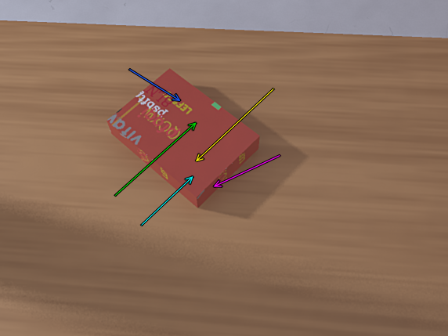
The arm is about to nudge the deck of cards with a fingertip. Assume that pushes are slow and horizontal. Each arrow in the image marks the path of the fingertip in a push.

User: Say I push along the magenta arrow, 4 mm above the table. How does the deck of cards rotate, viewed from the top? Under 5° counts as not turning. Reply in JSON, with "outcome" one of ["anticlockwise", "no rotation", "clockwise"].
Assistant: {"outcome": "clockwise"}
